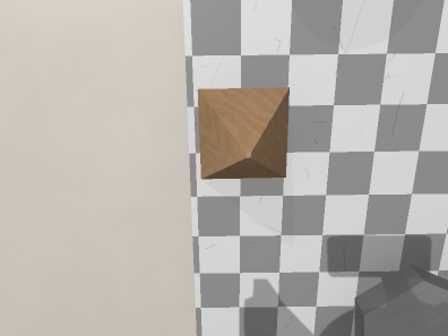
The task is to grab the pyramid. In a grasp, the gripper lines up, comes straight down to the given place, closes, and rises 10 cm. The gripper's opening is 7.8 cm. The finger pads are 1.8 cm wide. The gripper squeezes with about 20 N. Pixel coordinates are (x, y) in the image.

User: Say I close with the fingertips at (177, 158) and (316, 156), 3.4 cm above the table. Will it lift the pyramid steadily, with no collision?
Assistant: Yes
